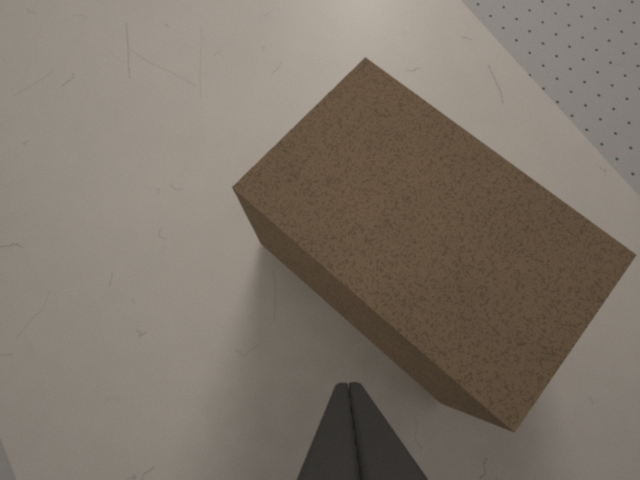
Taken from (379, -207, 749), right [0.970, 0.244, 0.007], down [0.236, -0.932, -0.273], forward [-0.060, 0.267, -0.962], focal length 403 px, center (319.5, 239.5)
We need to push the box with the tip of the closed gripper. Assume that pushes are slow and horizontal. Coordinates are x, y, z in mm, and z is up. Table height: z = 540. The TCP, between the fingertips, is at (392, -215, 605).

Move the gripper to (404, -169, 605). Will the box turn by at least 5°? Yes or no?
No

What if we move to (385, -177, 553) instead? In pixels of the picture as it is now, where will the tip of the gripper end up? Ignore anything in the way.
(343, 295)

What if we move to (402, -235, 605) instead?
(364, 460)

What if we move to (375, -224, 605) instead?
(292, 403)
